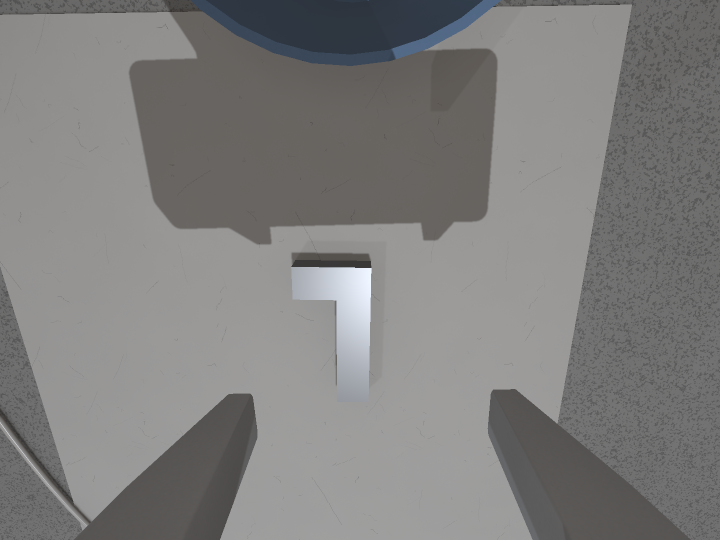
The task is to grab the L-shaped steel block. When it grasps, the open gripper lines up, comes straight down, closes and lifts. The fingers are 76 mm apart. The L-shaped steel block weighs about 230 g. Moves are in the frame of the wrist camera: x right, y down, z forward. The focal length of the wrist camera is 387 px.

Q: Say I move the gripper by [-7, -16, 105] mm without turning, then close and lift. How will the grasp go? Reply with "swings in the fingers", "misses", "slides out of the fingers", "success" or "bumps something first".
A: success

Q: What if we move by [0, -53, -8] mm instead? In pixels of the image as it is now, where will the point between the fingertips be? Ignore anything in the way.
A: [372, 247]

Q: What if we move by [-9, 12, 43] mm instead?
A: [347, 404]

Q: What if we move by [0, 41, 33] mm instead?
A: [369, 483]

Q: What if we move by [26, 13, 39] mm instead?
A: [429, 409]
